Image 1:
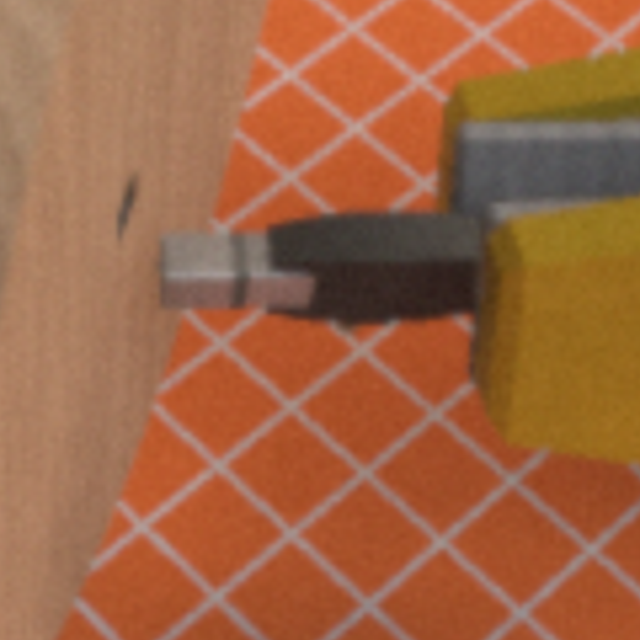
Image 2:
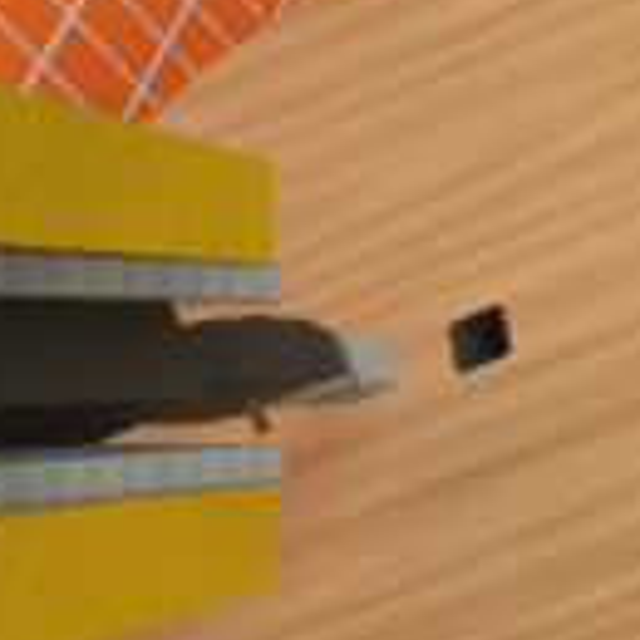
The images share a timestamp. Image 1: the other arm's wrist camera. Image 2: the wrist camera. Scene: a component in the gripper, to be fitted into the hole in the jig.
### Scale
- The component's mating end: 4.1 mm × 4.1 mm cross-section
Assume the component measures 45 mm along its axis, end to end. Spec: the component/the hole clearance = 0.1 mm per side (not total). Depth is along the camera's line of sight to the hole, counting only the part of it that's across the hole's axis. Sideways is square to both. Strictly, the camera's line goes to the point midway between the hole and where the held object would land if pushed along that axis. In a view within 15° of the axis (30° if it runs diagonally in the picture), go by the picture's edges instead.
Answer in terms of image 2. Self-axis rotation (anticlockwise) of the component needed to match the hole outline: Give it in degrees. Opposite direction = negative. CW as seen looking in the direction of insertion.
-0.1
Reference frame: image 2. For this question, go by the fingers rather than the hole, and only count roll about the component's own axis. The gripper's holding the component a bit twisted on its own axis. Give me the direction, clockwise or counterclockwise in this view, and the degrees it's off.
Counterclockwise, 22.6°
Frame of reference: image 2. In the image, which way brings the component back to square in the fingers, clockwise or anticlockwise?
clockwise
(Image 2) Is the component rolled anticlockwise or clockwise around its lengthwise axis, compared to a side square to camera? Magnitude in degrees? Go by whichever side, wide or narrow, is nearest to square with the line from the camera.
Anticlockwise, 21.4°
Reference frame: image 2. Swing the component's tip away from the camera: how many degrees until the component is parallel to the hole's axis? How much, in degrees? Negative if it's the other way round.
-14.3
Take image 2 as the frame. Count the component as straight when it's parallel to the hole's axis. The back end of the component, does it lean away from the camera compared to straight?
No
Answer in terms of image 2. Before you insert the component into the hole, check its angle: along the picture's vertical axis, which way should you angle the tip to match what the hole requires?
Down
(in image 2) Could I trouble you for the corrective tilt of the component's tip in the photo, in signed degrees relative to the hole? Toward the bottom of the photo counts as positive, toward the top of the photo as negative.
+13.9°
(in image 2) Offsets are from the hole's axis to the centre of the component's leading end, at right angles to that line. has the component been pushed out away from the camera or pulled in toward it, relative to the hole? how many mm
pushed out away from the camera, 4.7 mm
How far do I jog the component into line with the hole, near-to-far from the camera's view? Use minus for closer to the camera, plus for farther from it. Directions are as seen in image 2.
-4.7 mm
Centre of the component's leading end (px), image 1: (161, 271)
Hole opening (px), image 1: (127, 205)
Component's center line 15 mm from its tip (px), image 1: (371, 267)
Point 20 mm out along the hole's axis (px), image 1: (410, 281)
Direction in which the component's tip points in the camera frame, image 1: [-1.00, 0.01, -0.03]
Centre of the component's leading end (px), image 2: (364, 367)
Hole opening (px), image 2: (479, 339)
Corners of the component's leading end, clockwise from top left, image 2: (326, 352), (380, 329), (402, 383), (349, 406)
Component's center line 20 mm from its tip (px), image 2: (171, 372)
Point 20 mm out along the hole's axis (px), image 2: (278, 239)
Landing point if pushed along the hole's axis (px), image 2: (390, 379)
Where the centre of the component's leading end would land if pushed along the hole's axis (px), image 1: (125, 261)
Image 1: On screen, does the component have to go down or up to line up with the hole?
Up
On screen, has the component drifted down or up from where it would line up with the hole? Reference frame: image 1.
Down
